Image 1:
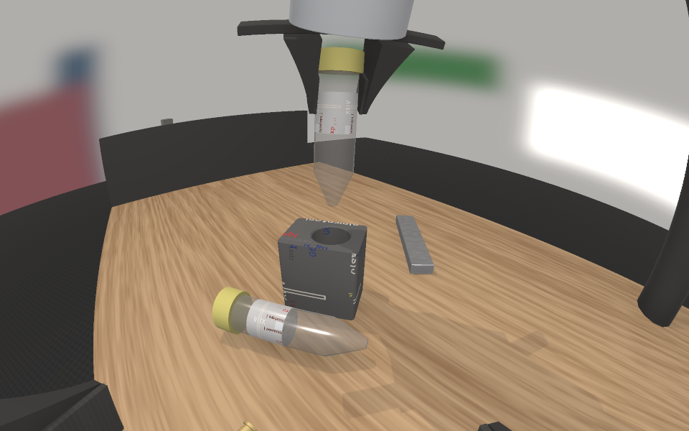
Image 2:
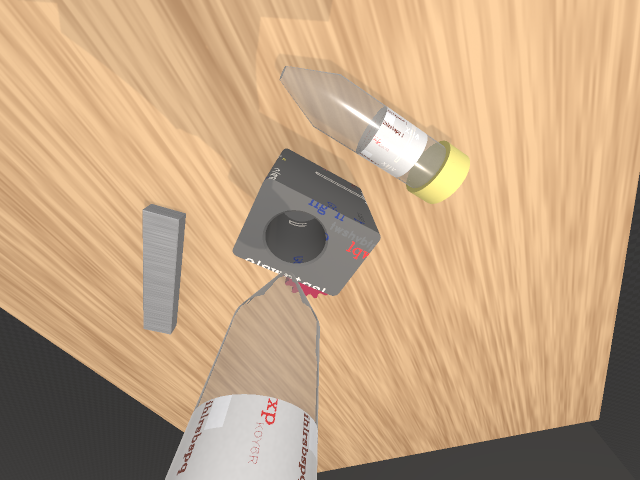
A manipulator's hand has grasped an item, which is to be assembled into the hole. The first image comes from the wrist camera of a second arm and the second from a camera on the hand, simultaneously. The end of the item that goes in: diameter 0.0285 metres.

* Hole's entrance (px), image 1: [331, 234]
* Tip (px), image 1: [332, 205]
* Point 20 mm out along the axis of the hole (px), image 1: [331, 210]
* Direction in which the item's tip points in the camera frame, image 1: [-0.05, 0.91, 0.41]
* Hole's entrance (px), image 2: [295, 240]
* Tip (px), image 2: [286, 277]
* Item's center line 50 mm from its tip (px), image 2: [259, 408]
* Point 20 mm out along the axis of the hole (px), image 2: [291, 265]
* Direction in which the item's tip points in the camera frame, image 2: [0.02, -0.48, 0.88]
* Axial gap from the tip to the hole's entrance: 22 mm
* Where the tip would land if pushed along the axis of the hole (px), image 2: [291, 249]
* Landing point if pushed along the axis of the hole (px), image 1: [332, 231]
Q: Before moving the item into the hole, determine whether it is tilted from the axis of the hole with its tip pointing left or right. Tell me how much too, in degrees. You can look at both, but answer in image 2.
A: Right, 1 degree
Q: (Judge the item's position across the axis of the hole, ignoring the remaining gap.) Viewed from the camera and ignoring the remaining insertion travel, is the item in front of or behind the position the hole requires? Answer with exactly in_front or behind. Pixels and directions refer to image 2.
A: behind
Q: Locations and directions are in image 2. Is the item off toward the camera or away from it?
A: away
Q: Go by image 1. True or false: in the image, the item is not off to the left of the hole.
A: True
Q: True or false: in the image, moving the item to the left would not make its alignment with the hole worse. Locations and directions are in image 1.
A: True
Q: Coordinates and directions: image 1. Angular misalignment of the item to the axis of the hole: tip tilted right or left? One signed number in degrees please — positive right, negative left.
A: -1
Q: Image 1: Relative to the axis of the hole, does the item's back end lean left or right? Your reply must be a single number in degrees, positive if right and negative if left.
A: 1
